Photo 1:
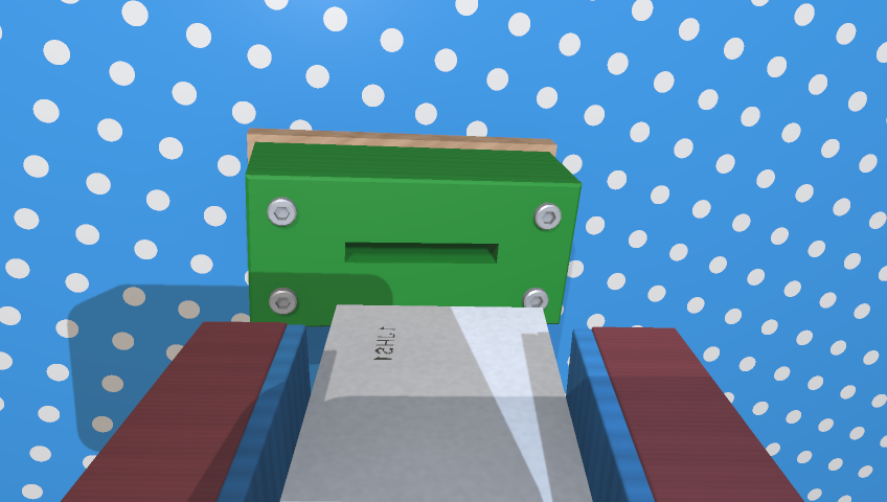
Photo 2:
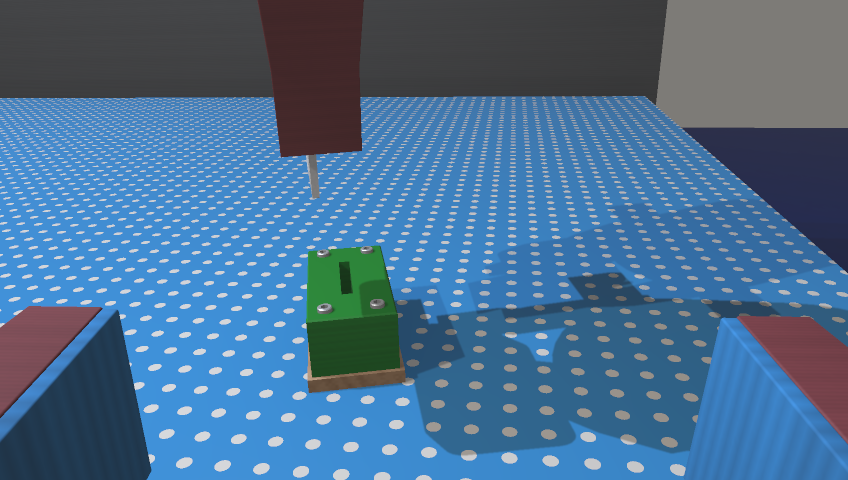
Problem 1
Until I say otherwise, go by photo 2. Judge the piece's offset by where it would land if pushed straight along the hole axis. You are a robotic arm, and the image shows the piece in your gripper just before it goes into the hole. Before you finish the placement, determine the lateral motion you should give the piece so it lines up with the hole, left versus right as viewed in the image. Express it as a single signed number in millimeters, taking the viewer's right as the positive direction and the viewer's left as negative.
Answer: +7.6 mm
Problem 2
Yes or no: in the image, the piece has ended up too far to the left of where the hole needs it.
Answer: Yes
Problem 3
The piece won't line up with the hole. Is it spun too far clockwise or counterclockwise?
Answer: It's spun 4° too far counterclockwise.
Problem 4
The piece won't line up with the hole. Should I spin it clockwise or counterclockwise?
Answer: Spin it 4° clockwise.
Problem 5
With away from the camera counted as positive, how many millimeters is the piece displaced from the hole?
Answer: -2.9 mm
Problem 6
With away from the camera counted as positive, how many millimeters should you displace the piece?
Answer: 2.9 mm
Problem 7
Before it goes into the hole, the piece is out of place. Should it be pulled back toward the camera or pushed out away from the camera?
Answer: Pushed out
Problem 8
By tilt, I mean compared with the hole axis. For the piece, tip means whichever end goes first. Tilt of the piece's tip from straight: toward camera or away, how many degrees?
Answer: Away, 9°
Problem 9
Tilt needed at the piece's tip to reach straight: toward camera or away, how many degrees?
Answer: Toward, 9°
